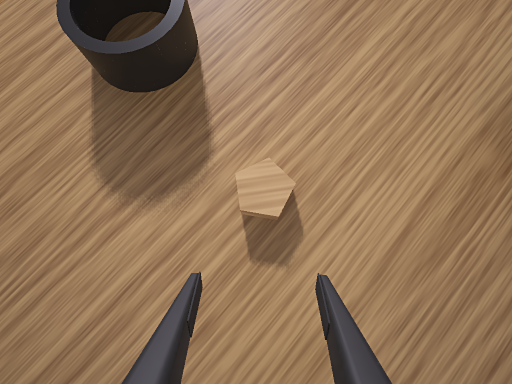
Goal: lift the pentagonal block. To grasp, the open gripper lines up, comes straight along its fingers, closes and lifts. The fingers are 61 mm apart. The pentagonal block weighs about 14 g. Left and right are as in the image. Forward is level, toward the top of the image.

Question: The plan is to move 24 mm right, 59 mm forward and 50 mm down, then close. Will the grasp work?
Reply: No

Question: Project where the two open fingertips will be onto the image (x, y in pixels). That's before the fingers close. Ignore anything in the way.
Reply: [249, 194] and [331, 195]

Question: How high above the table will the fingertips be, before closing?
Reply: 11 mm

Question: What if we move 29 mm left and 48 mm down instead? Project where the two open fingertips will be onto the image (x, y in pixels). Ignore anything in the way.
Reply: [174, 275] and [261, 277]

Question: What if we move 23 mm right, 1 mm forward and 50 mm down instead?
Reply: [247, 274] and [334, 275]

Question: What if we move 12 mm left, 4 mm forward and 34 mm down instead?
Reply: [194, 270] and [287, 271]
